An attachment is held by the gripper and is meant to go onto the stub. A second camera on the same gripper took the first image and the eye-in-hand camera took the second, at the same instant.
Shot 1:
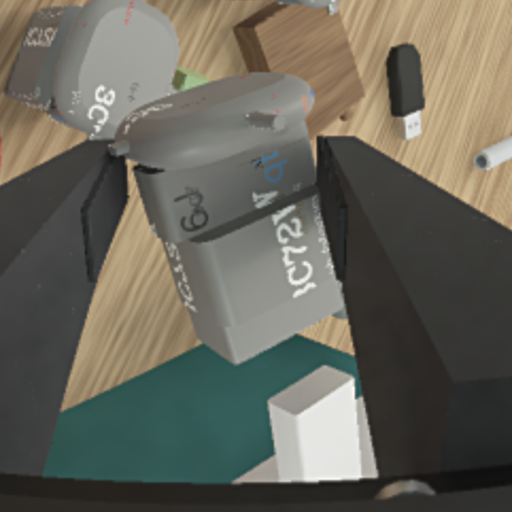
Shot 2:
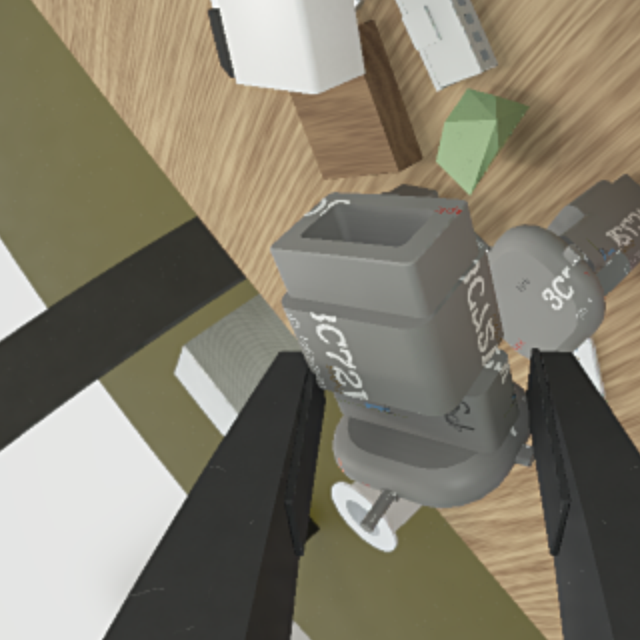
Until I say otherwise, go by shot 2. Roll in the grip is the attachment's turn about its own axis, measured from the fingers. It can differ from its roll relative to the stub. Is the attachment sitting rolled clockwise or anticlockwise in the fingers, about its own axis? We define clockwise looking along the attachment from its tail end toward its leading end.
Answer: Anticlockwise
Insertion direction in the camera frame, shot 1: [0.12, 0.97, 0.19]

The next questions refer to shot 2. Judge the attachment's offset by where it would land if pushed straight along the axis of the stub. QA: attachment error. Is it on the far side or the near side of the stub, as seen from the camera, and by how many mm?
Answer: Near side, 8.4 mm
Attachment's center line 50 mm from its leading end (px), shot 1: (209, 104)
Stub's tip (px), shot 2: (298, 77)
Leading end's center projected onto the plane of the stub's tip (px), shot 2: (341, 84)
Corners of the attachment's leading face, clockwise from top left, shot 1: (195, 338), (299, 286), (346, 307), (235, 366)
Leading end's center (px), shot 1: (269, 323)
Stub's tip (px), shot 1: (311, 389)
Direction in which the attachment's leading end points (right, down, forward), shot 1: [0.24, 0.95, 0.18]
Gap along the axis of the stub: 23.3 mm
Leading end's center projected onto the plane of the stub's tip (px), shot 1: (281, 410)
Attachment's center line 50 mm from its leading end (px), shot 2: (435, 437)
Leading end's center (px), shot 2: (365, 223)

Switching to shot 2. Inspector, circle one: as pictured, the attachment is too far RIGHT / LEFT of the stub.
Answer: Right

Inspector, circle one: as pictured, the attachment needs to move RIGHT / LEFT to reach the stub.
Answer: Left
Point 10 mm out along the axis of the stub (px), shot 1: (307, 354)

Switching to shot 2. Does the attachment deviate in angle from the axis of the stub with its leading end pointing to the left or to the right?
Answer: Left

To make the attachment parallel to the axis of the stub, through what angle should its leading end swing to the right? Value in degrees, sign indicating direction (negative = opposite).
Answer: +7

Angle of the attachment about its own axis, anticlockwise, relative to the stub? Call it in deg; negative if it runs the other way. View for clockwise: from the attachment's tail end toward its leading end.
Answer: -11

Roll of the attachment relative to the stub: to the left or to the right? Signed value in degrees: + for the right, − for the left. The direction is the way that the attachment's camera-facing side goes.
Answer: +11
